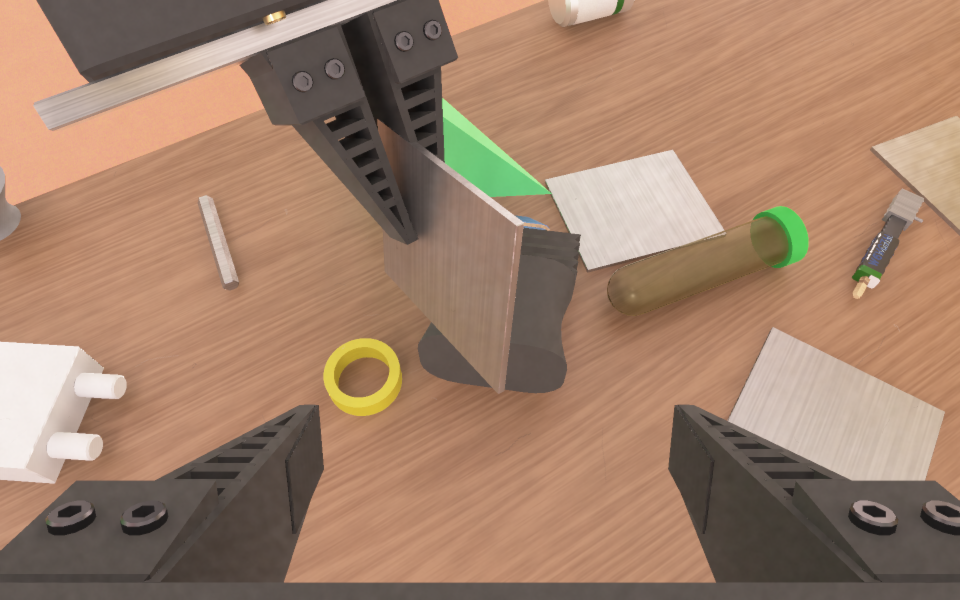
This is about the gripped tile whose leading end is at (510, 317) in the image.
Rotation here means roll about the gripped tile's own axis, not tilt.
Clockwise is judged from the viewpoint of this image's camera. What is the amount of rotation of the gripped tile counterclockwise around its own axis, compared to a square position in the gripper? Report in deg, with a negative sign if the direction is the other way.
-13
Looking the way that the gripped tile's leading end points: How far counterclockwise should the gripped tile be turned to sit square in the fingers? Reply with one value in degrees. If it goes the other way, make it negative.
-13
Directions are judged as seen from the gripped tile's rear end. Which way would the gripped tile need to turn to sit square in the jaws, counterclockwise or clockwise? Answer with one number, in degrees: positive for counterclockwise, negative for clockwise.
-13
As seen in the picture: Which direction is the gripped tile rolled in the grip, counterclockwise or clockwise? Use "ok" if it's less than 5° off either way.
Clockwise
